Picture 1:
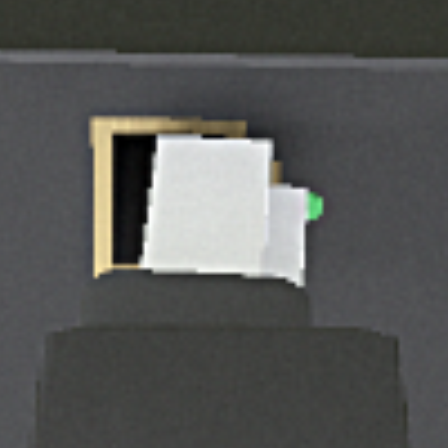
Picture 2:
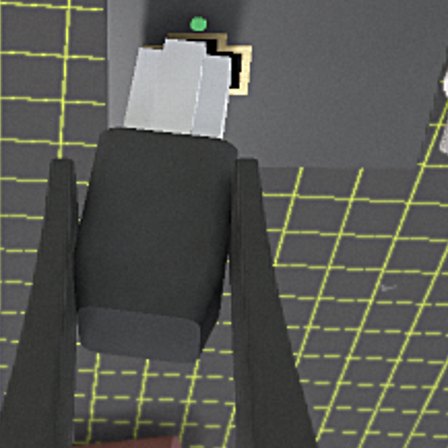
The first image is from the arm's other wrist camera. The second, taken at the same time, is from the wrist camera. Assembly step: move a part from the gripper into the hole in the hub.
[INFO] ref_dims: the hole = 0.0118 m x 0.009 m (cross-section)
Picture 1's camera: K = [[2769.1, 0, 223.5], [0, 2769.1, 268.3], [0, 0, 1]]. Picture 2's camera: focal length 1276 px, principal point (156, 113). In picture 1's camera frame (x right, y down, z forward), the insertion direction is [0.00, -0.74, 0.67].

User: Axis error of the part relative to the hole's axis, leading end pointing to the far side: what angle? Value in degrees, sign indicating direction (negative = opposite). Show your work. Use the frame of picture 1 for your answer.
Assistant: If it were straight, the part would be seen about 47° from end-on
It's seen about 38° from end-on
Its back end leans 47 - 38 = 9° to the near side, so its leading end points to the far side
Final answer: +9
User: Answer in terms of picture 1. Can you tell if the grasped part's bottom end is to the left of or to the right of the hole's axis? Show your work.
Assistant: Leading end at (213, 214), hole at (167, 201)
Gap along the axis ≈ 2.4 mm
Pushed straight in, it lands at (213, 185)
Its miss has a component of 45.7 px right
Scale that way ≈ 16.57 px/mm
Offset = 45.7 / 16.57 = 2.8 mm
Final answer: right
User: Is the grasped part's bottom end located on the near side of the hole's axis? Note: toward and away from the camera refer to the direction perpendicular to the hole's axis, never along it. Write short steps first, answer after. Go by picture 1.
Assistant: Picture 1: leading end at (213, 214), hole at (167, 201)
Picture 2: leading end at (185, 68), hole at (195, 70)
Let g be the gap along the axis, d the offset away from picture 1's camera, and s the offset to the right in picture 1
s ≈ 2.8 mm
In picture 1 it looks 0.7 mm out along the axis: 0.72 g + 0.69 d - 0.01 s = 0.7
In picture 2 it looks -1.3 mm across the axis (right is positive): 1.0 d + 0.05 s = -1.3
Solving: g = 2.4 mm, d = -1.4 mm
Final answer: yes
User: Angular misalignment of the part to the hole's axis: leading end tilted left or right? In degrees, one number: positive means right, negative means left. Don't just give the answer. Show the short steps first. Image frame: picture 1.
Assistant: Leading end at (213, 214)
10 mm back along its center line: (202, 322)
If it were straight, that would be at (213, 341)
The difference has a component of 11.0 px left
At about 17.55 px/mm, that's 11.0 / 17.55 = 0.6 mm
Its back end leans asin(0.6 / 10) = 3° that way, so its leading end points right
Final answer: +3
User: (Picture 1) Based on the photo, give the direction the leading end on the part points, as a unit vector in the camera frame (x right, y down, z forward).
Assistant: [0.06, -0.63, 0.77]
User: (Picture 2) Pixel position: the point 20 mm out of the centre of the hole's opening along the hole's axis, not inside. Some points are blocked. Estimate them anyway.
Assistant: (199, 189)
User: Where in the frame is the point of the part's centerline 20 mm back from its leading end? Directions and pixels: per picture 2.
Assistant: (163, 196)
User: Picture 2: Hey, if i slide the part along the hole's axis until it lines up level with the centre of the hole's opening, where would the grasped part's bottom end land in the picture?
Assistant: (184, 55)
